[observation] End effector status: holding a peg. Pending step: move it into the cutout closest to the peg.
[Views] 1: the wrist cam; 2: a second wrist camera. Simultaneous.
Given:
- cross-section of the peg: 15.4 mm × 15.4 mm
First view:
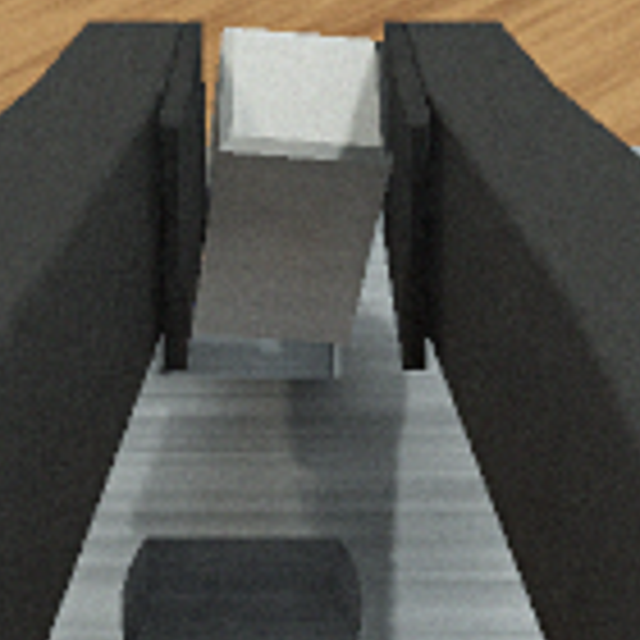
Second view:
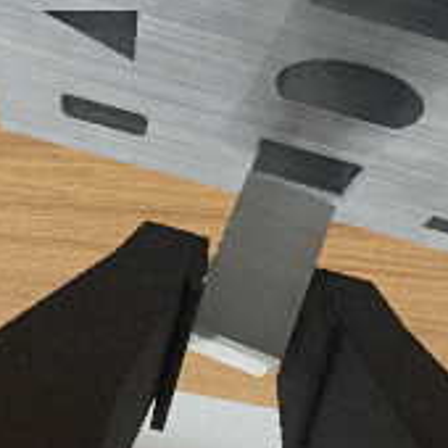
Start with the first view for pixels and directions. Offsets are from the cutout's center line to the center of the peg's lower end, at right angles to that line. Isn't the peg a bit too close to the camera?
Yes
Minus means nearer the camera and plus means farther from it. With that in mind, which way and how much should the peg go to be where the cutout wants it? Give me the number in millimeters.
+2.9 mm
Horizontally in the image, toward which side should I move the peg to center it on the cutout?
The left.
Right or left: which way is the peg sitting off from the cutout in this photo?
right
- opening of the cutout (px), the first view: (248, 299)
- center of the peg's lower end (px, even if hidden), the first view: (269, 281)
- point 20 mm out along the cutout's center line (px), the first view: (245, 172)
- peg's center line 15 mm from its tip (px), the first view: (287, 183)
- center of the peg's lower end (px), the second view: (286, 198)
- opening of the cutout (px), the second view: (304, 171)
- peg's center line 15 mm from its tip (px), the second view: (255, 278)
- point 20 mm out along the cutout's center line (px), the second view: (279, 279)
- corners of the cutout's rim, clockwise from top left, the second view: (264, 140), (364, 168), (340, 199), (249, 174)
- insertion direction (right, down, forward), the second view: [0.23, -0.90, 0.37]
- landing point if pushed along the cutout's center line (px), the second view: (294, 162)
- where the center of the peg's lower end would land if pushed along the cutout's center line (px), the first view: (270, 321)
